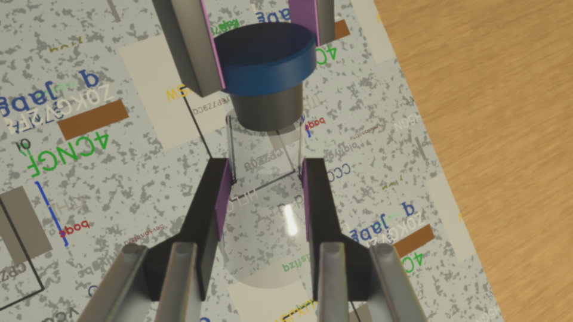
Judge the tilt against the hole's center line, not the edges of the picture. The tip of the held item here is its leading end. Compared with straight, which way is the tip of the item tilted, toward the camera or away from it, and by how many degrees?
Away from the camera, 5°
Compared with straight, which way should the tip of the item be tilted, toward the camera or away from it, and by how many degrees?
Toward the camera, 5°
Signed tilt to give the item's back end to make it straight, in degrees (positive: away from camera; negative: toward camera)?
+5°
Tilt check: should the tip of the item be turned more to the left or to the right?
left
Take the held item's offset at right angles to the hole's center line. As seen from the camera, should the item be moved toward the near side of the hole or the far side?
far
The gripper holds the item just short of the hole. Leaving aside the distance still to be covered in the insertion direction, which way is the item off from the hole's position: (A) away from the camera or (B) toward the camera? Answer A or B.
B
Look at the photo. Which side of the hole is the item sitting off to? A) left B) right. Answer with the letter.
B
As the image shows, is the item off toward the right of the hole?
Yes
